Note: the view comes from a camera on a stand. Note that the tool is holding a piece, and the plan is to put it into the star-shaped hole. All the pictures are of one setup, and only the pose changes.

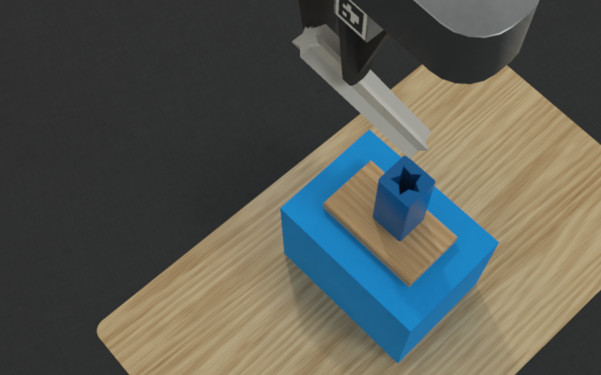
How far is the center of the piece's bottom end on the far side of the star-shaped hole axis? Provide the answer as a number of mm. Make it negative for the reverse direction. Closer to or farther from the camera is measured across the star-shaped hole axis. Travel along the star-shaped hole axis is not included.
-6
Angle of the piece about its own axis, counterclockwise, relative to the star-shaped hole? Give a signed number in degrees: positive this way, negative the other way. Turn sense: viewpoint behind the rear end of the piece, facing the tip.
-1
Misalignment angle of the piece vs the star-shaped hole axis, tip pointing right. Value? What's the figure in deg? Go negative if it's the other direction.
33

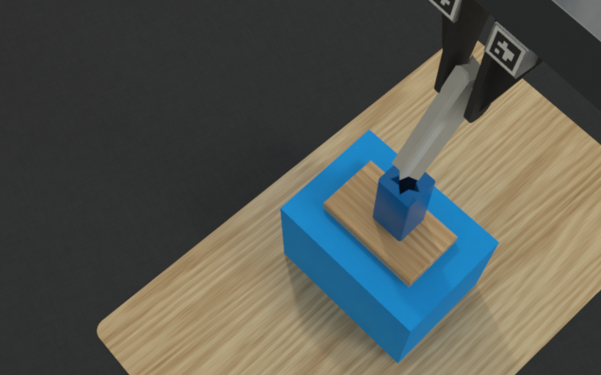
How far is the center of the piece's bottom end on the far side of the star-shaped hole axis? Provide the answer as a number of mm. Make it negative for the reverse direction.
-3
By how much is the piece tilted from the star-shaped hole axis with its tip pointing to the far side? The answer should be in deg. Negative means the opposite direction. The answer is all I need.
-3
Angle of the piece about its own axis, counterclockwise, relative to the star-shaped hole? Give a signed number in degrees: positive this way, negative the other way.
-5
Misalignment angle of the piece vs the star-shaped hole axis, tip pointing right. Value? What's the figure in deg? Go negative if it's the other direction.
-11

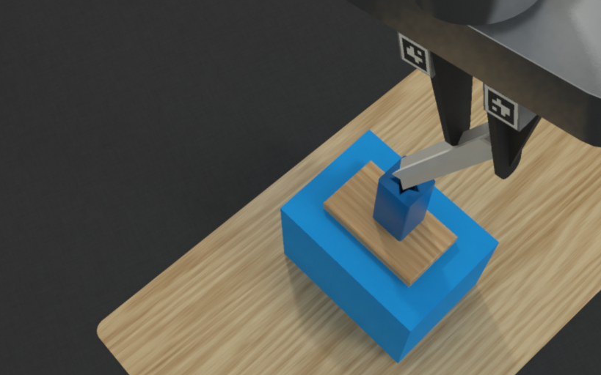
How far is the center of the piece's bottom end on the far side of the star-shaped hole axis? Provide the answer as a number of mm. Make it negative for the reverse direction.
-3
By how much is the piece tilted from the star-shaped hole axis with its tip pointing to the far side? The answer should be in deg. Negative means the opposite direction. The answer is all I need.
11
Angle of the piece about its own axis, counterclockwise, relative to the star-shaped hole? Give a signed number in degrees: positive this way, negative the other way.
14
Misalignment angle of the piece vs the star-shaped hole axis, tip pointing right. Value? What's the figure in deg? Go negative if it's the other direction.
-21

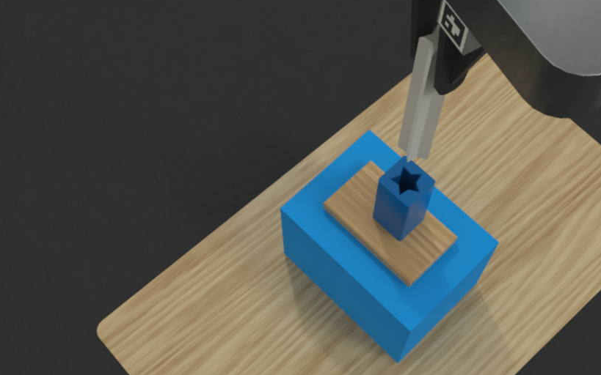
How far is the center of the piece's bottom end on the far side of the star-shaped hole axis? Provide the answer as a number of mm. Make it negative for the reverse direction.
0
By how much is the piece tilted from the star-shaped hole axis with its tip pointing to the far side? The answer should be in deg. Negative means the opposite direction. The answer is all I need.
0
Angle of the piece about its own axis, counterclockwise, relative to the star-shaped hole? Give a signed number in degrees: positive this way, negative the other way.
0
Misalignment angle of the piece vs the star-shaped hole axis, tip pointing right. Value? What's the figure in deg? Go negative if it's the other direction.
0

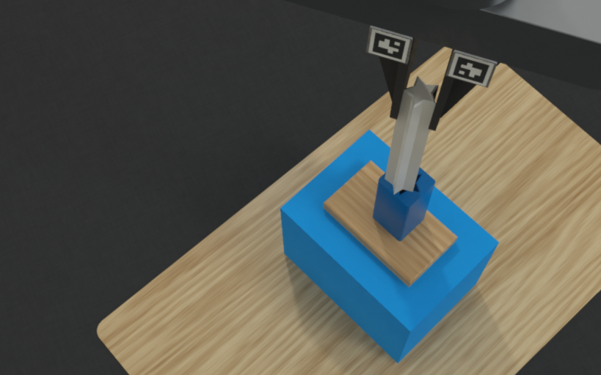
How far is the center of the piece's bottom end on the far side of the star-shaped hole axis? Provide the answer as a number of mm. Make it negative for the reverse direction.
-5
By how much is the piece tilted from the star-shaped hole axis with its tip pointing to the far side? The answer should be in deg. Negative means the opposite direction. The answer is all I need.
1
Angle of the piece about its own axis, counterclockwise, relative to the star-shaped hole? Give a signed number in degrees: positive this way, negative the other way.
0
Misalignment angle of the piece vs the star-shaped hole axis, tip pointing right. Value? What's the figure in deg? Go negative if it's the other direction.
0

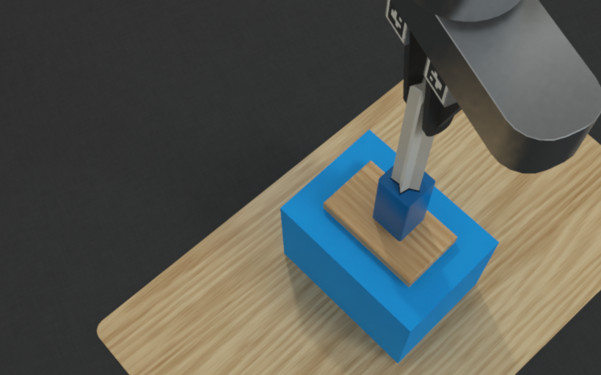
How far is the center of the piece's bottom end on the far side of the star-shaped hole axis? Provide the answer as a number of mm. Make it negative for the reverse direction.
0
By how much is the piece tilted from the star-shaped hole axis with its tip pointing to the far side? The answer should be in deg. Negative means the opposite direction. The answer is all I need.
0
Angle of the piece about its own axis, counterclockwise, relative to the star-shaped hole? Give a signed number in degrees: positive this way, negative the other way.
0
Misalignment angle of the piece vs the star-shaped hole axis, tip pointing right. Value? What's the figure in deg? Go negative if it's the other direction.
0

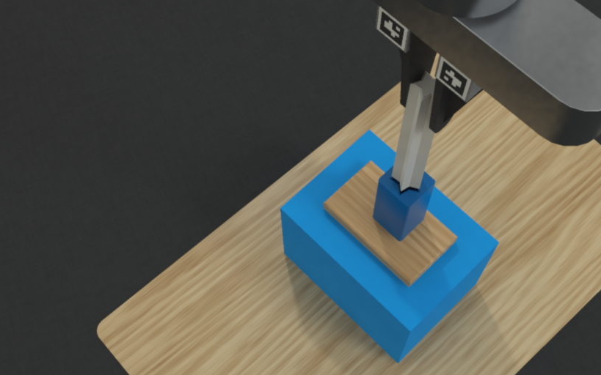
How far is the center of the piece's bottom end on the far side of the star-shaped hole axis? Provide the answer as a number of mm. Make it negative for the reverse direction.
0
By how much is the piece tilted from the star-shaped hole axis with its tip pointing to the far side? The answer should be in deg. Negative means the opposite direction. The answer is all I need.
0
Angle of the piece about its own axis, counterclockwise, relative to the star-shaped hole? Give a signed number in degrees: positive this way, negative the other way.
0
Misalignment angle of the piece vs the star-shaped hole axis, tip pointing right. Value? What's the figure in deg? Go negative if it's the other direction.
0

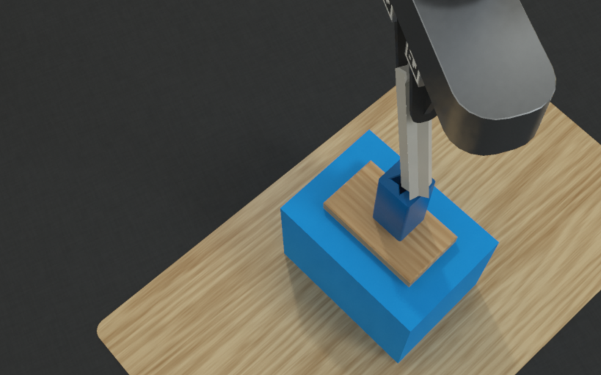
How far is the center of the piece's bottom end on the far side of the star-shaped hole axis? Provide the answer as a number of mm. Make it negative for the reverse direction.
-4
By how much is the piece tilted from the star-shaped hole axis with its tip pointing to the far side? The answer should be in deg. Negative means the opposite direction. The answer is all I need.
-8
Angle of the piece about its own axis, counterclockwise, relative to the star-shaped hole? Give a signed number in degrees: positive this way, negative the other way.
-4
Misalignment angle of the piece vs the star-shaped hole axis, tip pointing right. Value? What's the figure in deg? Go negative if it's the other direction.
9
